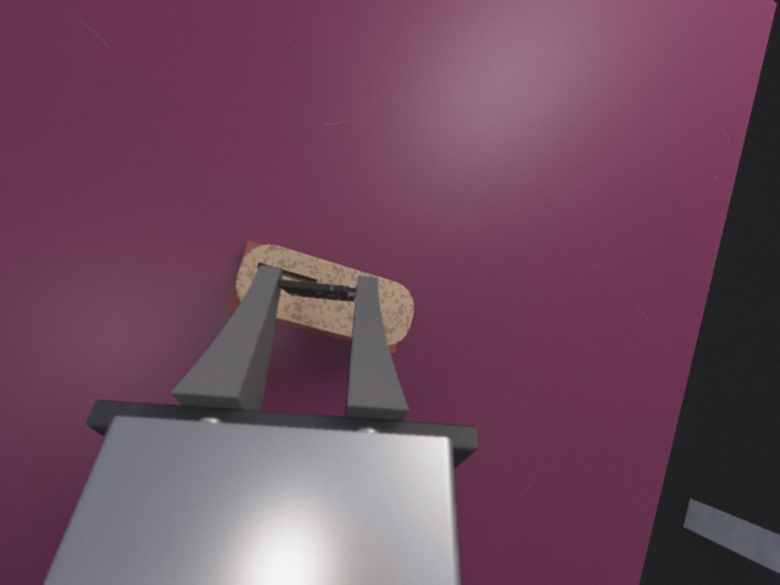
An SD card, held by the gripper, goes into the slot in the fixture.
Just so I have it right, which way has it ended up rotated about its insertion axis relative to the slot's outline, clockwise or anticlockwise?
Anticlockwise
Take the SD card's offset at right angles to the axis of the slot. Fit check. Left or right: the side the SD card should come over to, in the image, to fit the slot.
Left
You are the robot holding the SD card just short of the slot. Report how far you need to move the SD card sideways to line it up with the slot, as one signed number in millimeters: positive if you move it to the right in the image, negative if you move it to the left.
-13 mm
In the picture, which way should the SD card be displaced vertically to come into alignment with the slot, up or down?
Up
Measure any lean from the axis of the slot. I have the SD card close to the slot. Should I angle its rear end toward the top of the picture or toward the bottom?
Bottom
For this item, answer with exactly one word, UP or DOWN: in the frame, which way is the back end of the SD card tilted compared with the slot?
UP
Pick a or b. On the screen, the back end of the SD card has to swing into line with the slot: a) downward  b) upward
a
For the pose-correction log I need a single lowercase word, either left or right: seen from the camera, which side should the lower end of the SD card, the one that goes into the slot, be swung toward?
left
